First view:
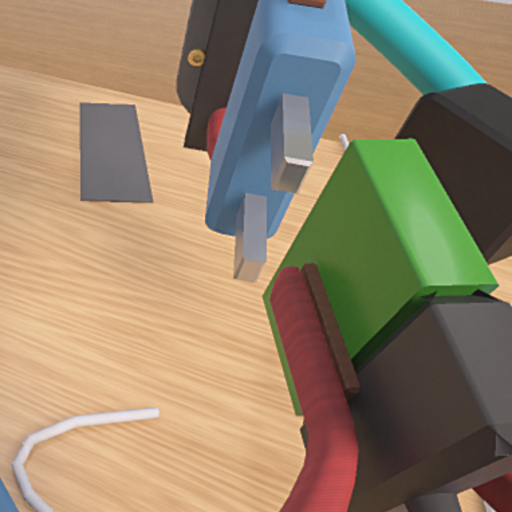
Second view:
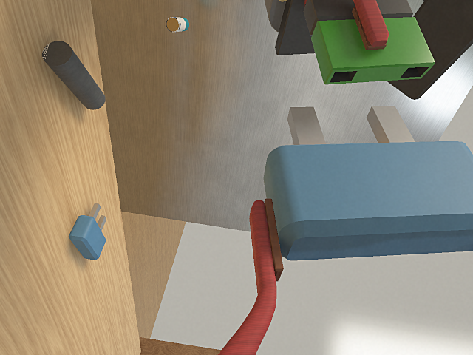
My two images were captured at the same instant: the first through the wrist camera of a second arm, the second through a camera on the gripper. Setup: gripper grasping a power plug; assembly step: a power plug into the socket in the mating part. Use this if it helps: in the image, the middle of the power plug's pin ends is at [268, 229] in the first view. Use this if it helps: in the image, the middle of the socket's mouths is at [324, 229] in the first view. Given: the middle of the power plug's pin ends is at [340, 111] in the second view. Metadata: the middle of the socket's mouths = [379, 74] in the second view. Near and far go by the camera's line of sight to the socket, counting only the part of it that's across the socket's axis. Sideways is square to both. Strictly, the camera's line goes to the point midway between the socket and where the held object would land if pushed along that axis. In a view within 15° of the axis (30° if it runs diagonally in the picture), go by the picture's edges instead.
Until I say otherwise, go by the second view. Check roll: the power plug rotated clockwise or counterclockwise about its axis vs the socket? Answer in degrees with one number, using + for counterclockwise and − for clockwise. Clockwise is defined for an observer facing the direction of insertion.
0.3
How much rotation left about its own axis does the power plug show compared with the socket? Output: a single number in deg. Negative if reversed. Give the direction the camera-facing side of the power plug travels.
0.3
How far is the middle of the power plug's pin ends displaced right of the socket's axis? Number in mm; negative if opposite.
-12
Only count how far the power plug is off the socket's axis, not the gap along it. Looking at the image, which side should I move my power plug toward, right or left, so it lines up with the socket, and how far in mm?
Right, 12 mm
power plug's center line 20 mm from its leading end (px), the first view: [268, 149]
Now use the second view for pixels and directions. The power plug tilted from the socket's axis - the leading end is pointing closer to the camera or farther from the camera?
farther
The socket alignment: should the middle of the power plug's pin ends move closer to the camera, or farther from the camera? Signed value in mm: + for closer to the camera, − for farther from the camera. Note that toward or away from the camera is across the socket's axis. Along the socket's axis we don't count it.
-9
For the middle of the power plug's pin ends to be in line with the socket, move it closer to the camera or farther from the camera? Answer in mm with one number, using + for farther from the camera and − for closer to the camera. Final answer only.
9
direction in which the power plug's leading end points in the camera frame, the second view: [-0.07, -0.80, 0.60]
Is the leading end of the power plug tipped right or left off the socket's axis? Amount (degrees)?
5.0° left
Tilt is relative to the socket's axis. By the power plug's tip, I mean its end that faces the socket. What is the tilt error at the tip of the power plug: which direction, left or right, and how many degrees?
Left, 5.0°
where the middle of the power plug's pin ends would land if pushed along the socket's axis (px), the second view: [329, 76]
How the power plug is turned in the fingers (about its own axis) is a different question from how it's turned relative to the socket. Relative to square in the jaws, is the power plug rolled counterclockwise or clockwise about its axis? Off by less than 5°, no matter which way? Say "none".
none
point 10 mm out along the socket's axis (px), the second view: [389, 103]
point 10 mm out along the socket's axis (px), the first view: [301, 170]
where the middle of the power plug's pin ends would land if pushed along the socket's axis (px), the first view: [288, 292]
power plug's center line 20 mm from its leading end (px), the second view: [363, 169]
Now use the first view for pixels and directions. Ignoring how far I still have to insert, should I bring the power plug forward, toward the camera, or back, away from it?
I should bring it forward.
